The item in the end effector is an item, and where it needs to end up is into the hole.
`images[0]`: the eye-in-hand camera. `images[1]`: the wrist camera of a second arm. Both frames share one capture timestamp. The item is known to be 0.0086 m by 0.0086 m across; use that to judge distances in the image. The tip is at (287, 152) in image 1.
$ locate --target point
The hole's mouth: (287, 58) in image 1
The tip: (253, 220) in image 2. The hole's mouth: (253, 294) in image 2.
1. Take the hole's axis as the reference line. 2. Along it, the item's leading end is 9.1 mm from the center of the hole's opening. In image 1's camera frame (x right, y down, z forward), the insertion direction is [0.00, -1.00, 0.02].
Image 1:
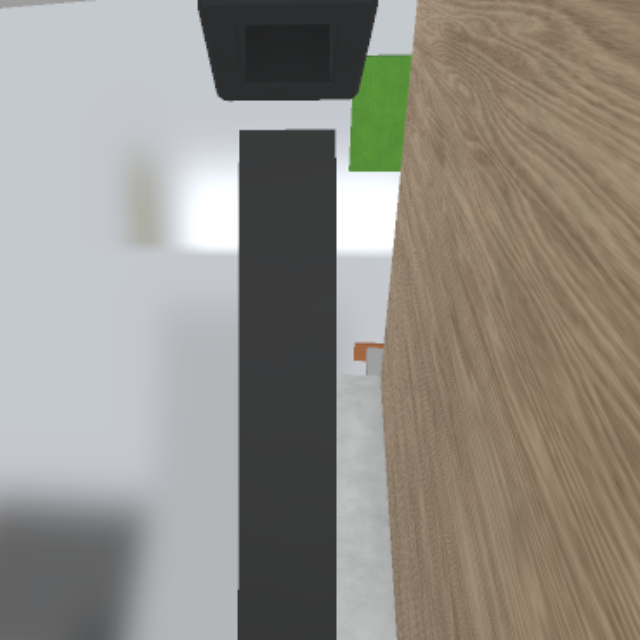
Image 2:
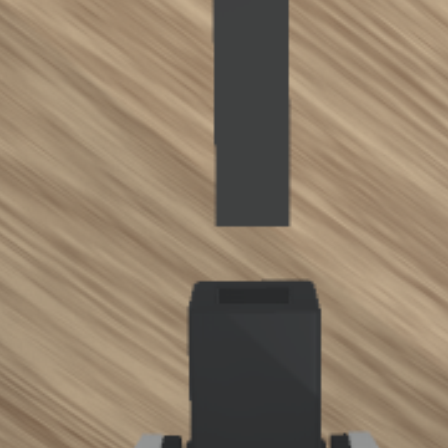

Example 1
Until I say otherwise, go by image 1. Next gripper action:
It's lined up and straight, so guide it straight in.
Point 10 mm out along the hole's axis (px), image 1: (287, 161)
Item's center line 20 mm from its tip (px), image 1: (287, 359)
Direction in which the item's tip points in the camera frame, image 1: [0.00, -1.00, 0.02]
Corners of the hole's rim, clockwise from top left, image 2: (218, 286), (289, 285), (291, 302), (216, 303)
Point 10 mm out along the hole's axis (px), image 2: (252, 212)
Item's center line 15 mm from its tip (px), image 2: (251, 94)
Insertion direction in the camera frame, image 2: [0.01, 1.00, 0.06]
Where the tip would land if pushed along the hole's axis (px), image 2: (253, 294)
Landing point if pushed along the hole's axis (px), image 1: (287, 58)
